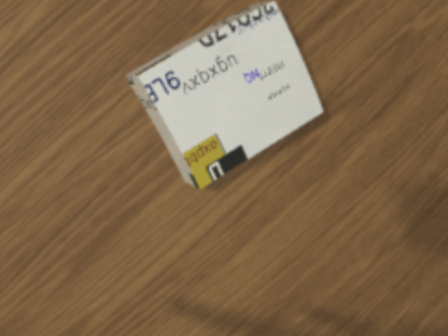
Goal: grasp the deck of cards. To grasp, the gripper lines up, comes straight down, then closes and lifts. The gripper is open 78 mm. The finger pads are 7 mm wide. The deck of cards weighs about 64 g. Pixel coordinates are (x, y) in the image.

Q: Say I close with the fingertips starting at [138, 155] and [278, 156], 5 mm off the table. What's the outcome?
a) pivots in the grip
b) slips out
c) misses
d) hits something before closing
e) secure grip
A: b
